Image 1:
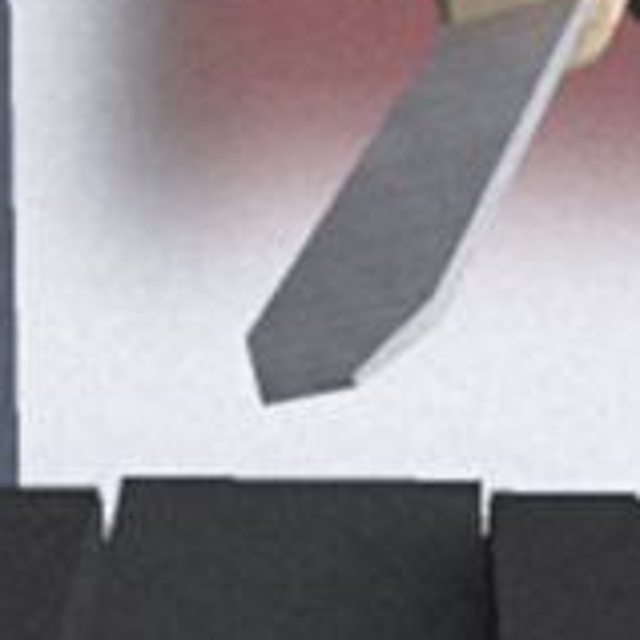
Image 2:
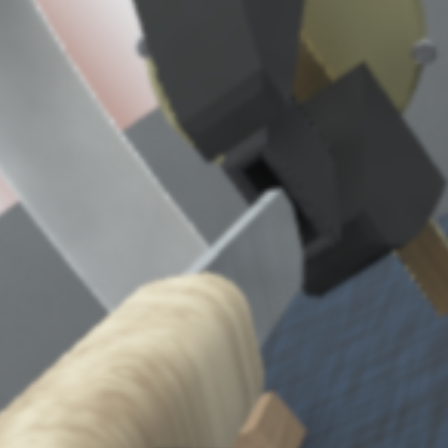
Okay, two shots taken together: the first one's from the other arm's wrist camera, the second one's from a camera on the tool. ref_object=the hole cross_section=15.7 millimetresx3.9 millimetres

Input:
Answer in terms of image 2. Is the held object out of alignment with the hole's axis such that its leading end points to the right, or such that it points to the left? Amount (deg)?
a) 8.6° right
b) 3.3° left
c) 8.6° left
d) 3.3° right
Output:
a
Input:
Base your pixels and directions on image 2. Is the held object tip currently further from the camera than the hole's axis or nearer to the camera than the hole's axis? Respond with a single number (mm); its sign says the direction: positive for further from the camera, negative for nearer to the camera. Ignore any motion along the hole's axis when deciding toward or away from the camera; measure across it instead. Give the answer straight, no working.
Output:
-0.9
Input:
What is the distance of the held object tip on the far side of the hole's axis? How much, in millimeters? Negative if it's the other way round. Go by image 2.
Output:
-0.9
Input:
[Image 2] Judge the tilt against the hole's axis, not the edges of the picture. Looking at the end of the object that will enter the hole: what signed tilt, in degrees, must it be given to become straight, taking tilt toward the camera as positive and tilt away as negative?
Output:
10.7°
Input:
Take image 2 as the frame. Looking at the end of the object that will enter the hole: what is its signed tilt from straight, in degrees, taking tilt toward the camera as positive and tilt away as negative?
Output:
-10.7°
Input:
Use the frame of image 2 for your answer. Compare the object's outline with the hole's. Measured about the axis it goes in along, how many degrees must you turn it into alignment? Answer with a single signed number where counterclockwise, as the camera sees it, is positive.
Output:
+20.9 degrees
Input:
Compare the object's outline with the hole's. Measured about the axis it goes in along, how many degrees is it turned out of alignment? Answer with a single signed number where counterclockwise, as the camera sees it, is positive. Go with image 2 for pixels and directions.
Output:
-20.9 degrees
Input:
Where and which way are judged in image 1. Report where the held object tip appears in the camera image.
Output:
[307, 391]
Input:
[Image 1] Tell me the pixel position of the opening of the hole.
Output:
[303, 531]
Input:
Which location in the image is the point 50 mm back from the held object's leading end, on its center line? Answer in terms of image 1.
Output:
[476, 89]
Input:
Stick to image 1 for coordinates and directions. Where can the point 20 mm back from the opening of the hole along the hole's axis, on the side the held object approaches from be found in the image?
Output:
[316, 349]
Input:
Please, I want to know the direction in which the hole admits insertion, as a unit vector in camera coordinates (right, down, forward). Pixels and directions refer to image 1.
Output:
[0.02, 0.57, -0.82]
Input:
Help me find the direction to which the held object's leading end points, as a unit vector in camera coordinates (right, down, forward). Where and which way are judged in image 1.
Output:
[-0.22, 0.53, -0.82]
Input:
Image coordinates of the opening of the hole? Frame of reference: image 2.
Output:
[281, 205]
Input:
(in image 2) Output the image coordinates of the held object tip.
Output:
[293, 228]
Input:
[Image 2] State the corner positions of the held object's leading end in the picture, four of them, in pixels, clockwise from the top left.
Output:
[285, 206], [291, 205], [301, 249], [295, 250]
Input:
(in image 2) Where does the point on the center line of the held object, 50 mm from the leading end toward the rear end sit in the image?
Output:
[229, 307]
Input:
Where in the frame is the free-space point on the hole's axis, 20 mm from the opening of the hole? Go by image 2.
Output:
[281, 255]
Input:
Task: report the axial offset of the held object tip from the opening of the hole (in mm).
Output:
11.8 mm
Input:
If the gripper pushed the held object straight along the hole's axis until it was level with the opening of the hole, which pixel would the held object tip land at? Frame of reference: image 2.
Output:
[293, 199]
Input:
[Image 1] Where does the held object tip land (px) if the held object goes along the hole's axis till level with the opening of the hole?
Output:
[299, 504]
